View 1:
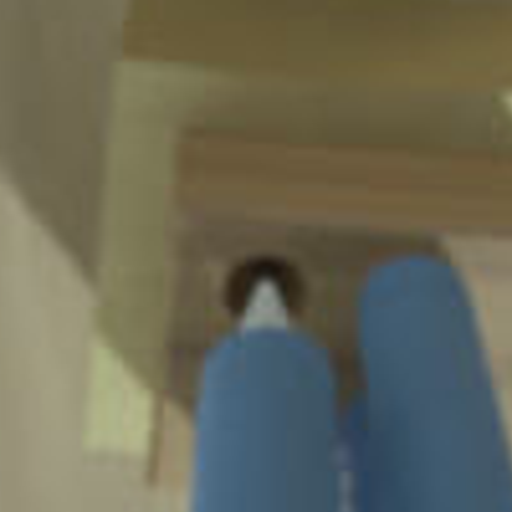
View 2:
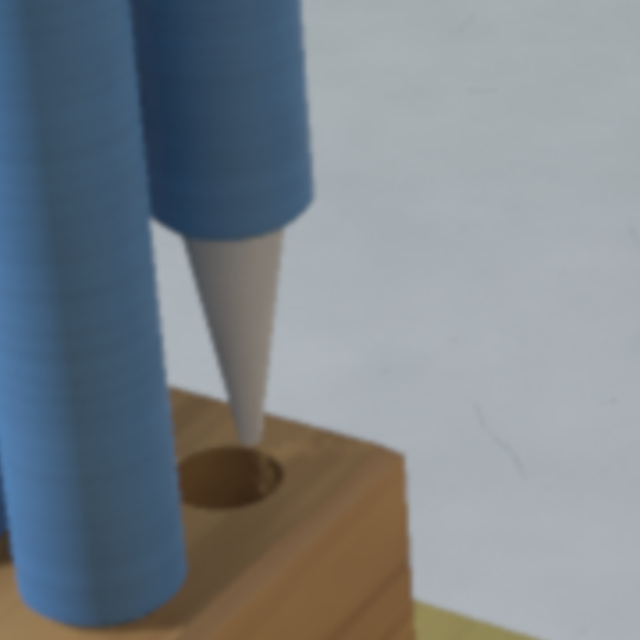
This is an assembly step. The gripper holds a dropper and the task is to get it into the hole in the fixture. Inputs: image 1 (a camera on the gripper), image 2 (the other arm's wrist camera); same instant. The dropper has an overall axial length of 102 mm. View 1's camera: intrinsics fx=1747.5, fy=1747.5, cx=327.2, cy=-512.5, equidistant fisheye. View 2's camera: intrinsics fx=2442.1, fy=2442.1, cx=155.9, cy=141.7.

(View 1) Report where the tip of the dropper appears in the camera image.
(265, 287)
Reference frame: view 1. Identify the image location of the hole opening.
(265, 292)
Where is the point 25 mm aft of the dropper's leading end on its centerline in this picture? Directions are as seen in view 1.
(267, 379)
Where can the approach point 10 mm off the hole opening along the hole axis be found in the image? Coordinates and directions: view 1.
(266, 326)
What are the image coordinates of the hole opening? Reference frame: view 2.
(225, 477)
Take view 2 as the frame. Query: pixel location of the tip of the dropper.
(250, 439)
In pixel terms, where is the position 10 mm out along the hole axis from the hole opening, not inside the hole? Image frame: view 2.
(216, 387)
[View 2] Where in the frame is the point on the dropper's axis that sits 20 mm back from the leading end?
(234, 252)
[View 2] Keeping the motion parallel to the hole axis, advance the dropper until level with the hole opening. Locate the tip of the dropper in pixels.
(254, 484)
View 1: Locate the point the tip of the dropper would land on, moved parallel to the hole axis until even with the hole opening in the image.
(265, 271)
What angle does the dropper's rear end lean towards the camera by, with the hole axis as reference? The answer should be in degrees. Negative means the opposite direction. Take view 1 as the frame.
0
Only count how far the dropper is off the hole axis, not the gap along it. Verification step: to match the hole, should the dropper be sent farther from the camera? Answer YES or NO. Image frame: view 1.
YES
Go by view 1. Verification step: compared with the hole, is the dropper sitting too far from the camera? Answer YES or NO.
NO
